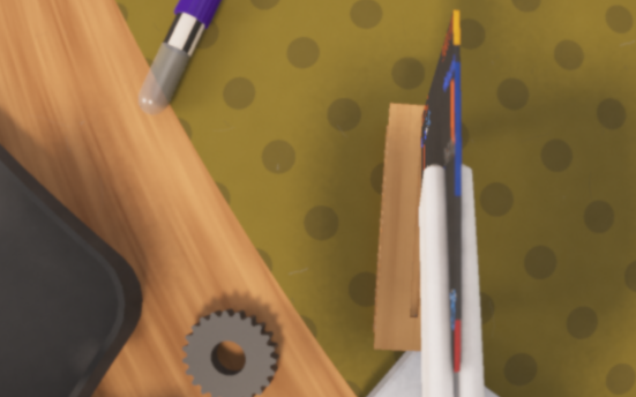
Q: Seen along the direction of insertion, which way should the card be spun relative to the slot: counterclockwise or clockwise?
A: It should be spun clockwise.

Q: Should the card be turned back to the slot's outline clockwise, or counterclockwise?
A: clockwise

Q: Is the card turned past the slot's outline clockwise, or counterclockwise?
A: counterclockwise

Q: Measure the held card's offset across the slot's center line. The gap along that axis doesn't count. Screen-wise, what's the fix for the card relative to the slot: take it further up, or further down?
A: Take it further down on the screen.

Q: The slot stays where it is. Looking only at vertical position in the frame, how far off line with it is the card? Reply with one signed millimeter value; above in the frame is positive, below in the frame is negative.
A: +4 mm

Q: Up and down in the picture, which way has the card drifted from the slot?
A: Up

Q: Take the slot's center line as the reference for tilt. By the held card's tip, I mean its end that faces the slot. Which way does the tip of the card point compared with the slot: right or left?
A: Right

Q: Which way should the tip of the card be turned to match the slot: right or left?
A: Left

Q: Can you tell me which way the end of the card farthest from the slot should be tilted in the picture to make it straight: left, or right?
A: Right
